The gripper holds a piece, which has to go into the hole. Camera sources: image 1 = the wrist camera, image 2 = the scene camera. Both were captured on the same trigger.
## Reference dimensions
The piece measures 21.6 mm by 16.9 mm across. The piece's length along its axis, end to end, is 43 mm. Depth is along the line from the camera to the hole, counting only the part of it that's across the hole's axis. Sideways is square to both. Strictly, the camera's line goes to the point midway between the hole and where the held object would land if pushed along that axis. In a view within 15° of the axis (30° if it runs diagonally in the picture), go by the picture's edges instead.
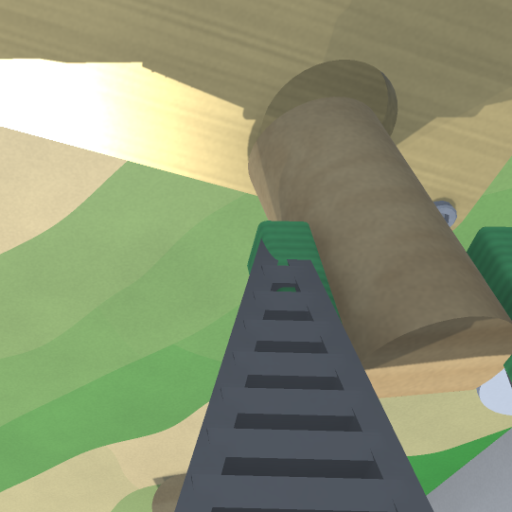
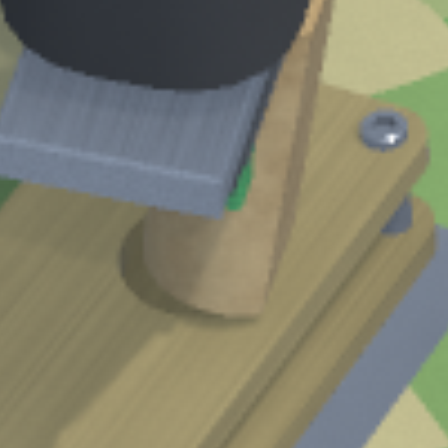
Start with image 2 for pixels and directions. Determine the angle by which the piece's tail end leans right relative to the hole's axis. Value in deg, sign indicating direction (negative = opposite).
+13
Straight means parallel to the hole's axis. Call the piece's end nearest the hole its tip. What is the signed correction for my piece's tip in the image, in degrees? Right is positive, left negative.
13°
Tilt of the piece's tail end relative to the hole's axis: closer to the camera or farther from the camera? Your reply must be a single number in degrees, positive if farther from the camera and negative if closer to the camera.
+1
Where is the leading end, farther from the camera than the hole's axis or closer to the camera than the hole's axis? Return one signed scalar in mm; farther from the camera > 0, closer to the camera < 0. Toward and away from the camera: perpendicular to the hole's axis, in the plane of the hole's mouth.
-3.5
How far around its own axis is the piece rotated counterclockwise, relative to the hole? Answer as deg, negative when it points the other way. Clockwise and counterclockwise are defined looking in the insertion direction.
+16
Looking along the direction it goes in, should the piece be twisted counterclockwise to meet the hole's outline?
No.
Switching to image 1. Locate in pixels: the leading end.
[312, 151]
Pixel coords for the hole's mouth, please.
[328, 125]
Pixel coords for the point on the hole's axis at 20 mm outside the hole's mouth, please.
[373, 186]
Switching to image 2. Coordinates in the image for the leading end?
[229, 256]
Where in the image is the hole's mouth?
[207, 253]
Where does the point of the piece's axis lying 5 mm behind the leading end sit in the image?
[234, 225]
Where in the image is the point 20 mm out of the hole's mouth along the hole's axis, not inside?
[190, 132]
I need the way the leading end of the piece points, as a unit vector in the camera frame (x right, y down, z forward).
[-0.11, 0.67, 0.74]
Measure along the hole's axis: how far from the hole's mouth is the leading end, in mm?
2.3 mm
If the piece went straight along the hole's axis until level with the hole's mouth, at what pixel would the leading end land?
[231, 269]
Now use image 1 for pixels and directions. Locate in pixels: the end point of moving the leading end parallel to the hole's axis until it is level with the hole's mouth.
[308, 145]
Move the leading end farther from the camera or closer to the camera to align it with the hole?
Closer
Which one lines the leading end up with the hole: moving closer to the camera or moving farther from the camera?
Closer
